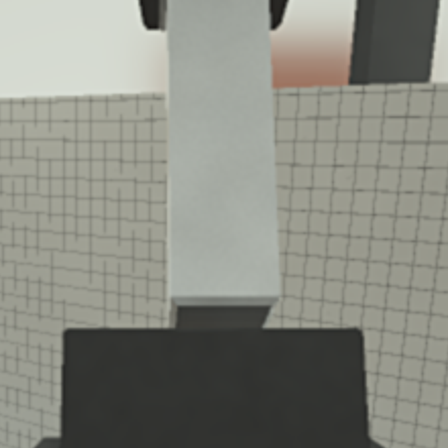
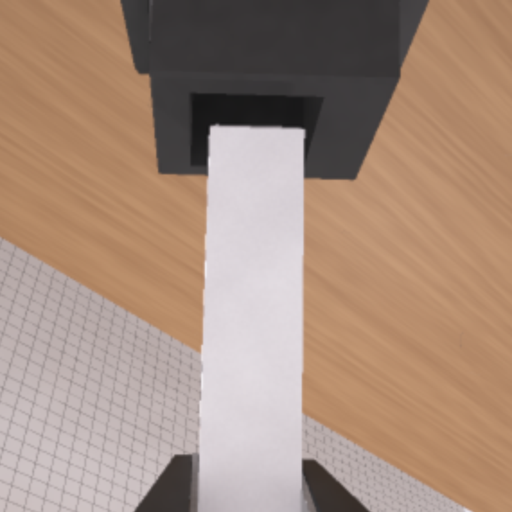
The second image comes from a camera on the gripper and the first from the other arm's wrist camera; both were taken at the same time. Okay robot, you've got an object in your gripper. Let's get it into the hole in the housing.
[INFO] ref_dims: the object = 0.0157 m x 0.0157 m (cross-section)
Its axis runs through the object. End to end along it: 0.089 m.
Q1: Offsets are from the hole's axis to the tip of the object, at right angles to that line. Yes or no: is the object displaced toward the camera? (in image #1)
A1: Yes
